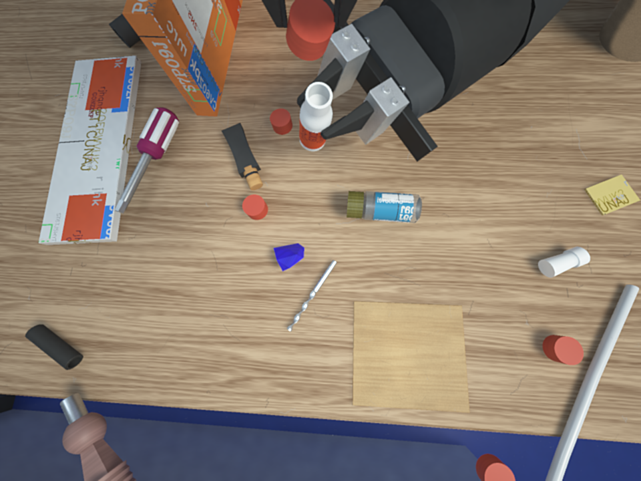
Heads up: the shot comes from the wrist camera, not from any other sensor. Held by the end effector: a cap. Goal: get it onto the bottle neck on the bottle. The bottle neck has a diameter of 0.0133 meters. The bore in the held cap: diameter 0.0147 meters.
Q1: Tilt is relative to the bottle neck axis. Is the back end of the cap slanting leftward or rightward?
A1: It slants rightward.

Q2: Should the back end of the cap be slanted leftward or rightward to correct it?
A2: It should be slanted leftward.

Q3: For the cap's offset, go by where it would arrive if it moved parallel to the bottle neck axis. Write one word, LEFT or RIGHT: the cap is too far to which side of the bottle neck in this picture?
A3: LEFT

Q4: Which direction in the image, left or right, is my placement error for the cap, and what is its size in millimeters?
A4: Left, 8.1 mm

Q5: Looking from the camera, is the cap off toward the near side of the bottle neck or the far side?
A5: Far side

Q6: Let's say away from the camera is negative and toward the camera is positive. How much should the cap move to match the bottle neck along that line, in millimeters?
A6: +15.4 mm

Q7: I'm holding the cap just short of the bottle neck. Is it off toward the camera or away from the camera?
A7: It's off away from the camera.
